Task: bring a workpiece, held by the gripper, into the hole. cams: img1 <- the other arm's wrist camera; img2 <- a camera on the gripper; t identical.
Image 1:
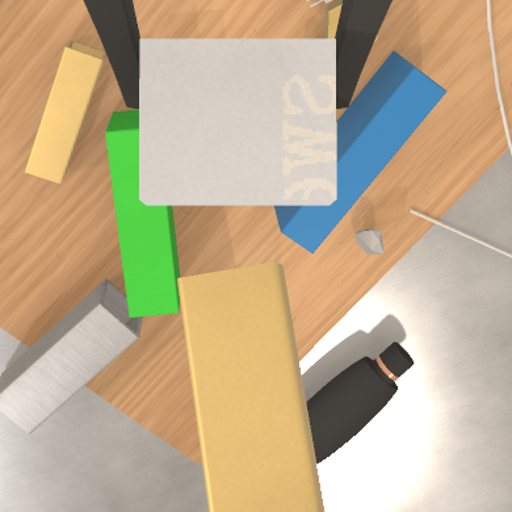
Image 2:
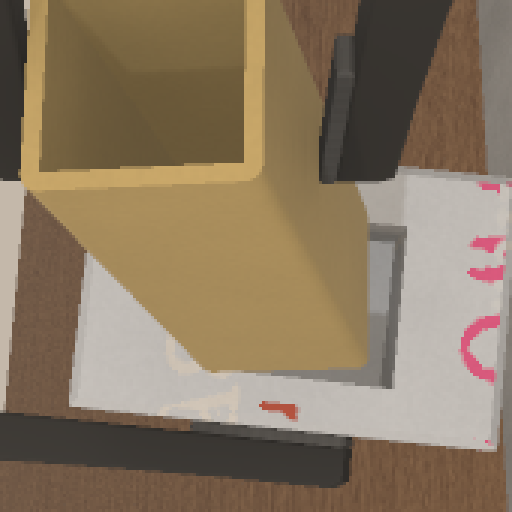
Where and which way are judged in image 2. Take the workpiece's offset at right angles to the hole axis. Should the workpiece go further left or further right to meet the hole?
right

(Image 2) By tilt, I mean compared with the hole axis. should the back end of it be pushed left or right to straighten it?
right

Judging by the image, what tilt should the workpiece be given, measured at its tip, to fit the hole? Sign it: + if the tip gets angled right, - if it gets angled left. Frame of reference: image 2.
-10.7°

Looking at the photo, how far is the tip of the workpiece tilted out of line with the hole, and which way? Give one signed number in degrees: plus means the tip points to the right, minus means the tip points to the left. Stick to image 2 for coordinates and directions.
10.7°

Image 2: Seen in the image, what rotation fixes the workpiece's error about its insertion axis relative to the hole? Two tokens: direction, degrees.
clockwise 6.2

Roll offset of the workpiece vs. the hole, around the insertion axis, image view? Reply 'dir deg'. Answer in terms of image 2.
ccw 6.2

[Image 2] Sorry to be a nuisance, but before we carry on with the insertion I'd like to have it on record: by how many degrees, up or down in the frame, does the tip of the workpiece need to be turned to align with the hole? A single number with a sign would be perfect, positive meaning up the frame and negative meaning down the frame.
+10.2°

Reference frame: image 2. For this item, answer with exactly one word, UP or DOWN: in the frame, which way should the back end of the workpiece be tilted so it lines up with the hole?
DOWN

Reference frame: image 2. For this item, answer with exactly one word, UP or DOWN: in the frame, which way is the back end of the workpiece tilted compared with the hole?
UP
